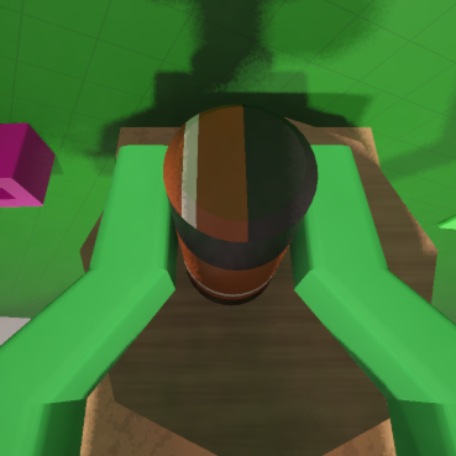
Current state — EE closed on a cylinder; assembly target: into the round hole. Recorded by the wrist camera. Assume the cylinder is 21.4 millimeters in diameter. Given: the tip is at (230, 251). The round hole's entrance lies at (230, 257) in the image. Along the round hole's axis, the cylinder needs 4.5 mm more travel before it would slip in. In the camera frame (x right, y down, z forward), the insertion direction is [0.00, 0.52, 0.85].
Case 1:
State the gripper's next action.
It's lined up and straight, so slide it straight in.
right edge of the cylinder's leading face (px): (268, 256)
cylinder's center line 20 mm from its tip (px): (234, 221)
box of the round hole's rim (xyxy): [185, 214, 275, 305]
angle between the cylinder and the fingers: 90.0 deg
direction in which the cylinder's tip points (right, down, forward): [0.00, 0.52, 0.85]
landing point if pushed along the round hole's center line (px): (230, 257)
